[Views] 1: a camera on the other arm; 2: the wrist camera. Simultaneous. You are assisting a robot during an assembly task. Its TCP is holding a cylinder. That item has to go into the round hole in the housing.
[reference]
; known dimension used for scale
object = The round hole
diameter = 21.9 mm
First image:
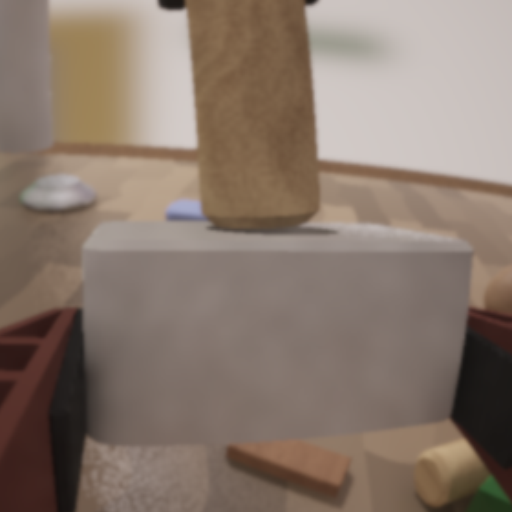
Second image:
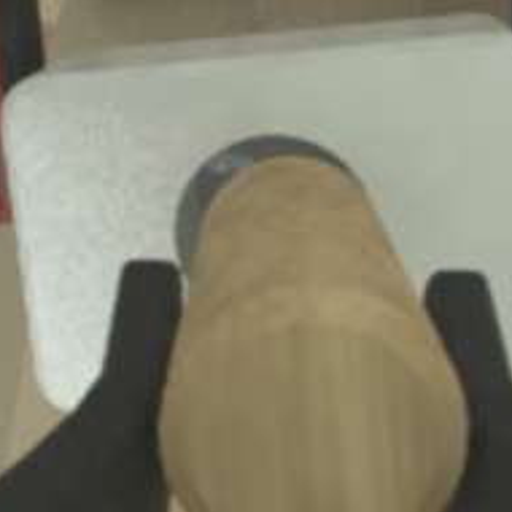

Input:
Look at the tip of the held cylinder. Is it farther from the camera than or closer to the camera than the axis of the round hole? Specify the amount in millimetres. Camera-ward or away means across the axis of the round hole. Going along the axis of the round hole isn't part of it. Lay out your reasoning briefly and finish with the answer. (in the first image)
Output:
The first image: leading end at (260, 222), round hole at (272, 229)
The second image: leading end at (290, 244), round hole at (274, 235)
Let g be the gap along the axis, d the offset away from the first image's camera, and s the offset to the right in the first image
s ≈ -1.9 mm
In the first image it looks 1.0 mm out along the axis: 1.0 g + 0.07 d = 1.0
In the second image it looks 0.5 mm out along the axis: 0.23 g + 0.97 d + 0.06 s = 0.5
Solving: g = 1.0 mm, d = 0.4 mm
So: farther, 0.4 mm
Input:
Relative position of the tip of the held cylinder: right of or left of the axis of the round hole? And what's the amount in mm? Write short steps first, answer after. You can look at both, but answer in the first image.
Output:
Leading end at (260, 222), round hole at (272, 229)
Gap along the axis ≈ 1.0 mm
Pushed straight in, it lands at (260, 228)
Its miss has a component of 11.5 px left
Scale that way ≈ 6.09 px/mm
Offset = 11.5 / 6.09 = 1.9 mm
So: left, 1.9 mm
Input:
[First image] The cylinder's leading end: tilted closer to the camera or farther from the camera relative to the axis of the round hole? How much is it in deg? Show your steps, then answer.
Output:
Leading end at (260, 222)
30 mm back along its center line: (249, 39)
If it were straight, that would be at (259, 41)
The difference has a component of 3.2 px closer to the camera
At about 1.73 px/mm, that's 3.2 / 1.73 = 1.8 mm
Its back end leans asin(1.8 / 30) = 3° that way, so its leading end points farther from the camera
So: farther, 3°
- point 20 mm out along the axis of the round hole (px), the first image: (272, 105)
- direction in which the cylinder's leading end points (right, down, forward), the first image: [0.07, 0.98, 0.17]
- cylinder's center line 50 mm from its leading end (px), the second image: (304, 360)
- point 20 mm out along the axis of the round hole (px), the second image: (263, 281)
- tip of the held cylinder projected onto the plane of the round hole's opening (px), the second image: (291, 242)
